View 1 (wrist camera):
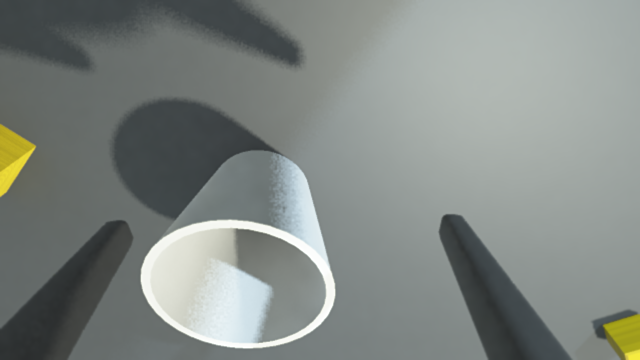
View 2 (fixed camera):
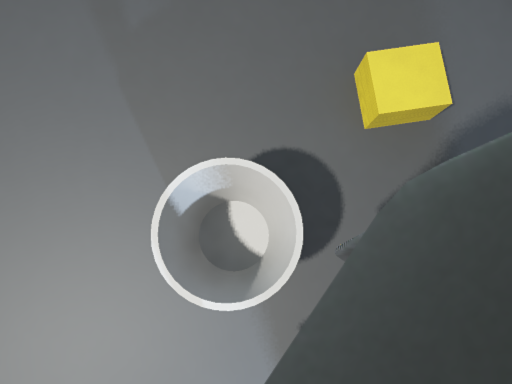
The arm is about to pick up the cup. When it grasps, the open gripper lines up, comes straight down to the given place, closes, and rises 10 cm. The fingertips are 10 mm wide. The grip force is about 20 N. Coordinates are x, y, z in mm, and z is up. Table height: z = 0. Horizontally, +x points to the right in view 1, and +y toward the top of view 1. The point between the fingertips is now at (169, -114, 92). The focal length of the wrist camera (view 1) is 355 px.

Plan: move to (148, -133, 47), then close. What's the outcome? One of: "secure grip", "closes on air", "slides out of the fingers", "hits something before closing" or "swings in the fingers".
slides out of the fingers
